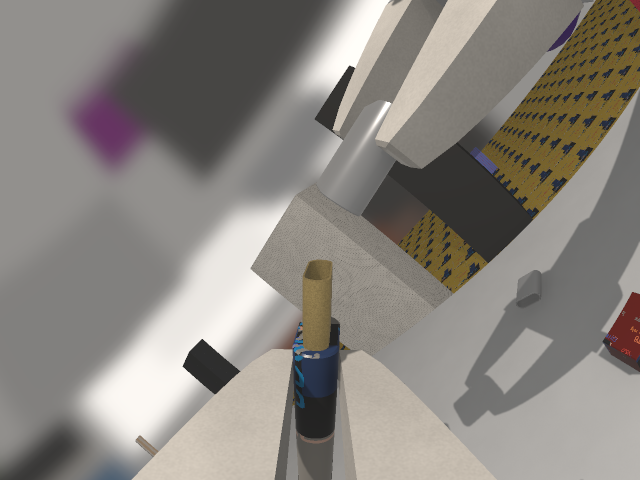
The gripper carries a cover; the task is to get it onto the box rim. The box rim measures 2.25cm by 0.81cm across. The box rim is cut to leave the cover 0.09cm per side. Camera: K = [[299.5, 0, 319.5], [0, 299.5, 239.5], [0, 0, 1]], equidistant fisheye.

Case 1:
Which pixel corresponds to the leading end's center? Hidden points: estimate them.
x=335, y=199
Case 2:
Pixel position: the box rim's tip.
x=318, y=269
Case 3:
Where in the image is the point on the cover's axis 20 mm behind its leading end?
x=371, y=142
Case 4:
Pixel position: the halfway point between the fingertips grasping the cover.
x=367, y=147
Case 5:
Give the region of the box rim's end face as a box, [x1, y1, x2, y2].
[302, 259, 332, 281]
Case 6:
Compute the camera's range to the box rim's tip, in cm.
9.2 cm
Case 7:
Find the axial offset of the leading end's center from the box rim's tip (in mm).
21.3 mm
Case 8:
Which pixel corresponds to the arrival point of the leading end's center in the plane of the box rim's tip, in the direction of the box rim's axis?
x=334, y=267
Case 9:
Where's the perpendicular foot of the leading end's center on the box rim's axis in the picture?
x=319, y=199
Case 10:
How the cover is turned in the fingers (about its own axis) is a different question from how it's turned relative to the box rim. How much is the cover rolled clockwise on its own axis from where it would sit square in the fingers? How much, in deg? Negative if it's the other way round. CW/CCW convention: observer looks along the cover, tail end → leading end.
12
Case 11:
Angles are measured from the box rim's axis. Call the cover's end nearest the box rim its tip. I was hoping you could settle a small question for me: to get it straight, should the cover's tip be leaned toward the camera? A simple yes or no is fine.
Yes
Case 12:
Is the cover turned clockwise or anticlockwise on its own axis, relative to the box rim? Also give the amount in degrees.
anticlockwise, 11 degrees
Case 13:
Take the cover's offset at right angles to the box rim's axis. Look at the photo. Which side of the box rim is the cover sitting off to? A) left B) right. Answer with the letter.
B
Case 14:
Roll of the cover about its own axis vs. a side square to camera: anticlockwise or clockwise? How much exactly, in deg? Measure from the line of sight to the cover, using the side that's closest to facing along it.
anticlockwise, 12 degrees
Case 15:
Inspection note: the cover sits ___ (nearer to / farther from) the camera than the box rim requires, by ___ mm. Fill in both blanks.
Farther from, 1.8 mm
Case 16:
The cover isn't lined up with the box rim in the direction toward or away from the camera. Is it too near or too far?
Too far
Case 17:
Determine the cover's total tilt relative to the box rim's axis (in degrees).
31 degrees
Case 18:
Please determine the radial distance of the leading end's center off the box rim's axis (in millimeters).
5.1 mm
